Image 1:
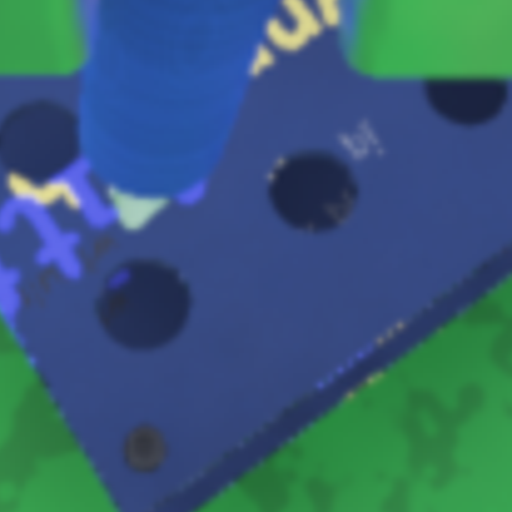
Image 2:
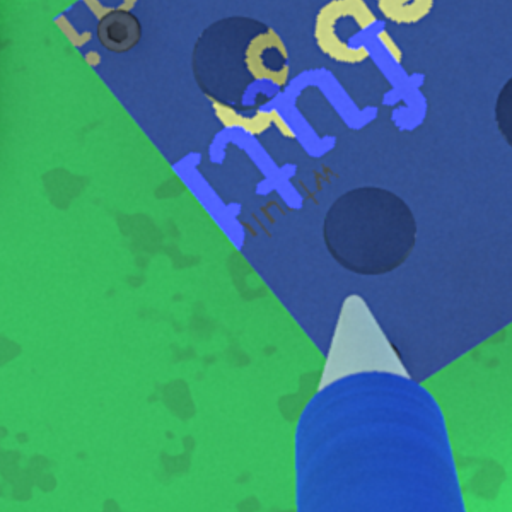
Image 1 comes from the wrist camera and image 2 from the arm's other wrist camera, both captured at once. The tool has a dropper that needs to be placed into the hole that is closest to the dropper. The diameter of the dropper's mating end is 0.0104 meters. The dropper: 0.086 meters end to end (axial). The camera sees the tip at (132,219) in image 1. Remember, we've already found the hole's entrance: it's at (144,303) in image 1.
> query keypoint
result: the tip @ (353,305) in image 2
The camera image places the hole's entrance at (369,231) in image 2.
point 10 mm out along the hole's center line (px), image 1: (139,278)
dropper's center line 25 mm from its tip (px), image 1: (151,134)
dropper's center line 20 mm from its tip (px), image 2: (366,400)
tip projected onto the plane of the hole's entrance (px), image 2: (369,221)
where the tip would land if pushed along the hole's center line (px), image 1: (144,292)

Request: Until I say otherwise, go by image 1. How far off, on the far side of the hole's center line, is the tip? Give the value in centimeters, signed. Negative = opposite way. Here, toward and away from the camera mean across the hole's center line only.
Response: +0.12

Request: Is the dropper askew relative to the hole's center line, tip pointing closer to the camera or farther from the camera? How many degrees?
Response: 4° farther

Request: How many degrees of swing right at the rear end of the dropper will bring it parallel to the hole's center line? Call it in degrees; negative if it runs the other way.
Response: -6

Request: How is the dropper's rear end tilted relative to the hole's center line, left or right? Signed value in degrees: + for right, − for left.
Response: +6

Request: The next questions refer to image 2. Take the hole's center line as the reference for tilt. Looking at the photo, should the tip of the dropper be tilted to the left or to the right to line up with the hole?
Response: To the right.

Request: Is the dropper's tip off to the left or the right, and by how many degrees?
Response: The left, 7°
